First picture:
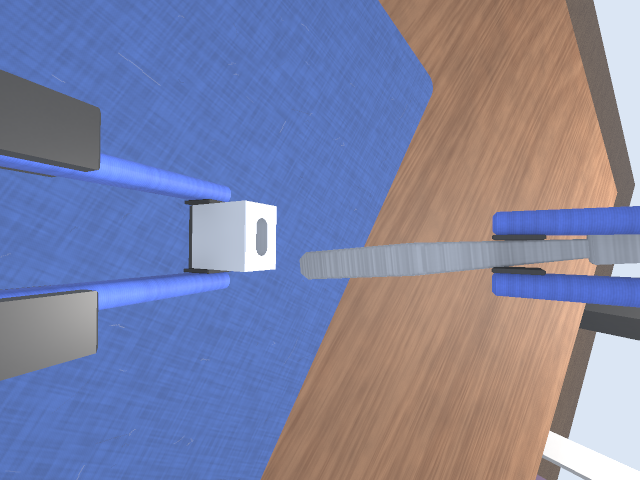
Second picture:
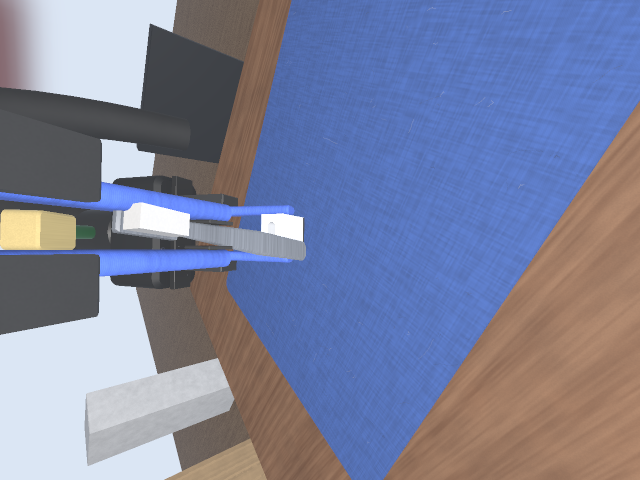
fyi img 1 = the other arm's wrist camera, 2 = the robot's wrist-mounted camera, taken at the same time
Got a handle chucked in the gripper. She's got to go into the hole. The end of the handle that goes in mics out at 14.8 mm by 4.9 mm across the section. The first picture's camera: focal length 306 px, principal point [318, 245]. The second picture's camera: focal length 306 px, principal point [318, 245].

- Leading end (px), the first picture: [301, 266]
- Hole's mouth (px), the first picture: [261, 237]
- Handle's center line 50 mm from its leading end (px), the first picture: [390, 260]
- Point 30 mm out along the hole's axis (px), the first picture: [317, 236]
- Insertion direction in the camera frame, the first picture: [-0.85, -0.01, 0.52]
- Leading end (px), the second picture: [304, 251]
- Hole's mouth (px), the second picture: [271, 232]
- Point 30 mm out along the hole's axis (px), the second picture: [248, 230]
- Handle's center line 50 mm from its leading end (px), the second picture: [268, 244]
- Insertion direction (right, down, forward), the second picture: [0.42, 0.01, 0.91]
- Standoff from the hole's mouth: 0.6 mm
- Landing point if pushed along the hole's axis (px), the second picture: [304, 251]
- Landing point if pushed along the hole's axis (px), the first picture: [300, 266]
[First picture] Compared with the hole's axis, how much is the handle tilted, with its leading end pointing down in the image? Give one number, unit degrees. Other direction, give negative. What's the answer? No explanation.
5
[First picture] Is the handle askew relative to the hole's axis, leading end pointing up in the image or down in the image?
Down
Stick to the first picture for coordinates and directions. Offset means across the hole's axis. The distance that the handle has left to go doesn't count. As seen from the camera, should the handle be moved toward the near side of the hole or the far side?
near
